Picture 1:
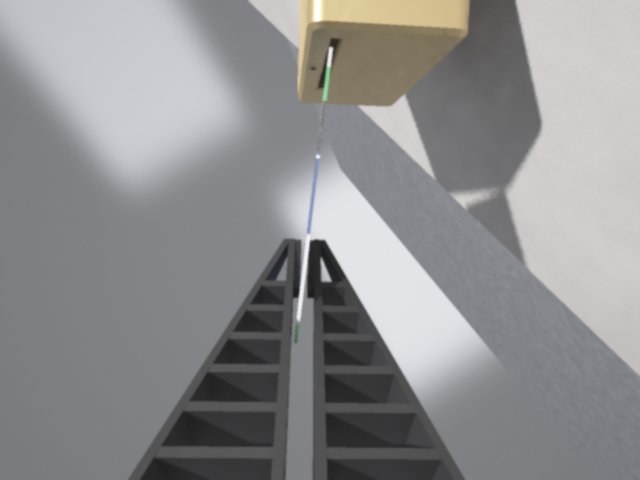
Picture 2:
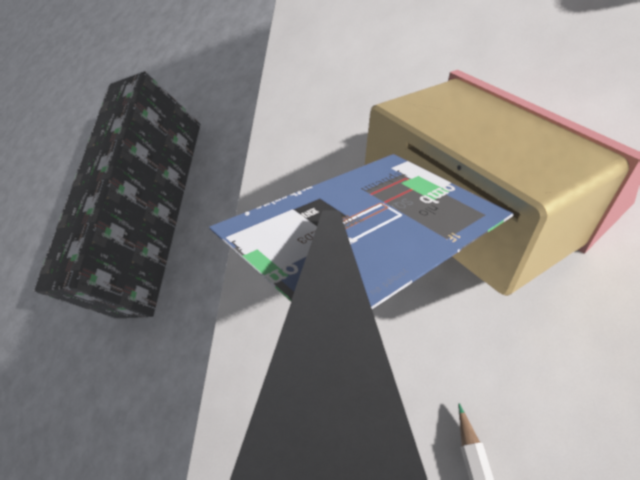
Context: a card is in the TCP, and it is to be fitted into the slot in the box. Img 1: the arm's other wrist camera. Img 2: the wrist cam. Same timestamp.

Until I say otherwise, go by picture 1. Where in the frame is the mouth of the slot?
(326, 68)
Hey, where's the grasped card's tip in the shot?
(326, 83)
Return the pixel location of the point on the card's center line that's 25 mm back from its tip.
(317, 153)
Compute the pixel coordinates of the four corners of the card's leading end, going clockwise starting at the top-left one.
(329, 48), (332, 49), (323, 108), (321, 108)
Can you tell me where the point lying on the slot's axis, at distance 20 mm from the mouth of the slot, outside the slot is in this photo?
(325, 126)
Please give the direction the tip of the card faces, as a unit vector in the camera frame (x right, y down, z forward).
[0.12, -0.99, 0.05]
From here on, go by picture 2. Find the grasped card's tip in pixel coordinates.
(447, 182)
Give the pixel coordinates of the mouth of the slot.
(456, 178)
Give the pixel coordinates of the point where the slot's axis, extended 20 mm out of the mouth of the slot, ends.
(418, 195)
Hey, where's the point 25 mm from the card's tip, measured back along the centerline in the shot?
(405, 203)
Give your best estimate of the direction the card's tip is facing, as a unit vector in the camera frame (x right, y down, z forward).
[0.74, -0.36, 0.56]
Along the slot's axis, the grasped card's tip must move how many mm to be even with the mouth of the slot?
5.0 mm
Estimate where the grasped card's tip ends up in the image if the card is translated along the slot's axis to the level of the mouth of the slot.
(456, 178)
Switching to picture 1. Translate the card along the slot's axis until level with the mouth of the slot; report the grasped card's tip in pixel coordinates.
(326, 68)
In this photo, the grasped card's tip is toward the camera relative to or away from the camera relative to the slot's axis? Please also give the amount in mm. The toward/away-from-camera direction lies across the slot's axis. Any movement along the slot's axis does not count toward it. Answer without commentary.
0.1 mm toward
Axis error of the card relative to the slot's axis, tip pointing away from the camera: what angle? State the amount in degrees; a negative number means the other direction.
+7
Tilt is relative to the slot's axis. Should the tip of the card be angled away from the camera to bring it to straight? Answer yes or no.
no
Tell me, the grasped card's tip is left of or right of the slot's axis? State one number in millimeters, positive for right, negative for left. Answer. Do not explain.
-0.1
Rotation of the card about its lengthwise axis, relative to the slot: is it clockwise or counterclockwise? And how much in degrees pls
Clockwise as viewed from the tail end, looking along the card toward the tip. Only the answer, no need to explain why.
3 degrees counterclockwise
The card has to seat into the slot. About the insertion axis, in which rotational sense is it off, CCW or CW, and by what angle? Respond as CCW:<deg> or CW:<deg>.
CCW:3
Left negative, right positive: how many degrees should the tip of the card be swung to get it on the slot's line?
-5°
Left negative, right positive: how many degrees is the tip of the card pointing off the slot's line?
5°
